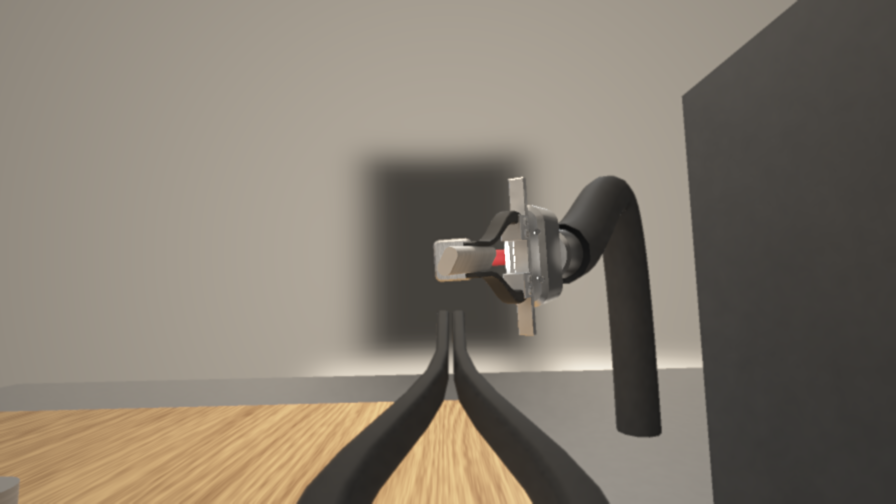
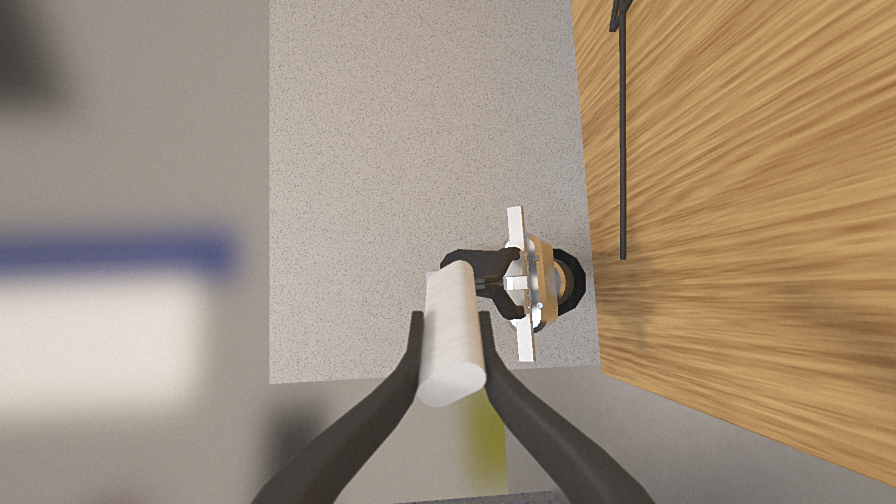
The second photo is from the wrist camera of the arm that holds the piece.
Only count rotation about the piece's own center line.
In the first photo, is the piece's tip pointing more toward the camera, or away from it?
Toward
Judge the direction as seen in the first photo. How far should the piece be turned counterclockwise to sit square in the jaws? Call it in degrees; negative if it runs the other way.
32
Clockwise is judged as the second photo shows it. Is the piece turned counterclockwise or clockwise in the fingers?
Counterclockwise
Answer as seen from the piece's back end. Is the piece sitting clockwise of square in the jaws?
No
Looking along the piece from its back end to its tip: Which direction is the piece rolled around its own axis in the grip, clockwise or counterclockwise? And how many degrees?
Counterclockwise, 32 deg
